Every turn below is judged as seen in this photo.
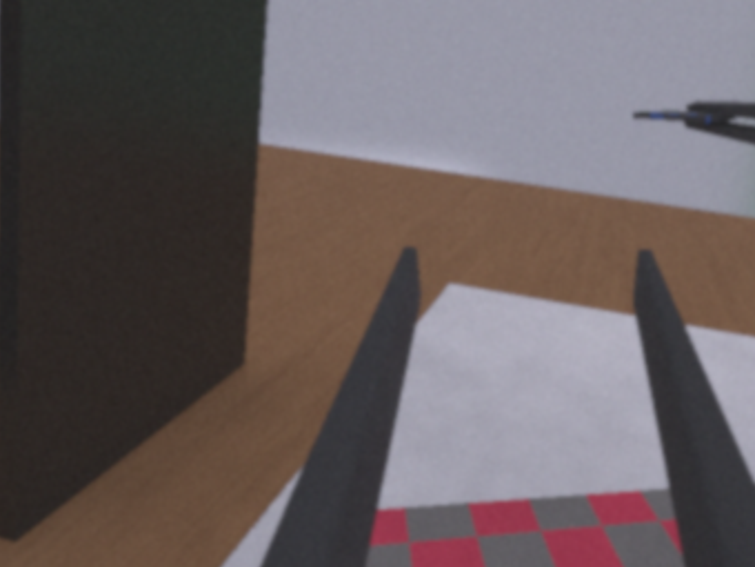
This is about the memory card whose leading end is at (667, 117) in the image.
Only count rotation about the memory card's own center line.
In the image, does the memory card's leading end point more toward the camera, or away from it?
toward
